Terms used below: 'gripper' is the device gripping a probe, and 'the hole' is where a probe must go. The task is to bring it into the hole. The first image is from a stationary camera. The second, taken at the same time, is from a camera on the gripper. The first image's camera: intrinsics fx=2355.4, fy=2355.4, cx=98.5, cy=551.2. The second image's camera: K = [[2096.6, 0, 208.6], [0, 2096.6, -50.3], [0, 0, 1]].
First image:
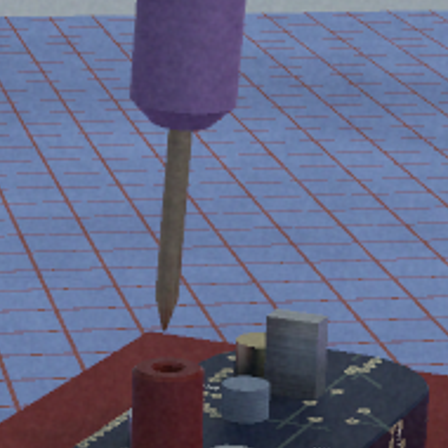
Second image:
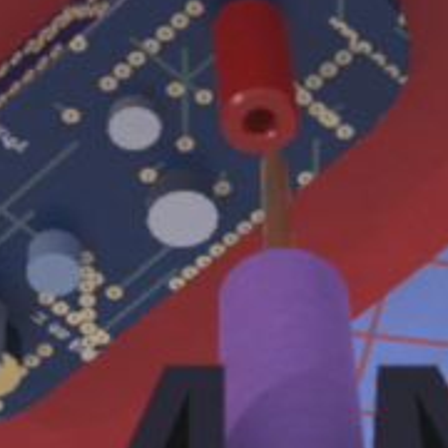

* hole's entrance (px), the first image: (168, 367)
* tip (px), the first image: (164, 330)
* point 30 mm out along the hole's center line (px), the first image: (175, 35)
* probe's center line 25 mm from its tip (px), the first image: (186, 55)
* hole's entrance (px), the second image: (260, 123)
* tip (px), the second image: (272, 144)
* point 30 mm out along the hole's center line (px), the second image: (290, 371)
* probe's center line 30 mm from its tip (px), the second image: (288, 380)
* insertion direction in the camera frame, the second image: [-0.05, -0.51, 0.86]
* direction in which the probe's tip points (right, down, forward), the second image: [-0.01, -0.45, 0.89]
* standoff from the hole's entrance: 4 mm
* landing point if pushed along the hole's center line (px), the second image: (269, 118)
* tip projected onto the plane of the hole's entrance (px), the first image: (163, 369)
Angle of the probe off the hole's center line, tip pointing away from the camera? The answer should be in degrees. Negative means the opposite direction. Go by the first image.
2
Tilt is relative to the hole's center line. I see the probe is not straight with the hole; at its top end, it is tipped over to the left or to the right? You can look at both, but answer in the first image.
It is tipped to the right.
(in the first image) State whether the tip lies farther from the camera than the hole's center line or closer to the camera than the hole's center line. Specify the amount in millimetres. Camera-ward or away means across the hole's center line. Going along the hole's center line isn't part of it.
closer, 1 mm
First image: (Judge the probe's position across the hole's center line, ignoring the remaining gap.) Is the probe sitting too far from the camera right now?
No
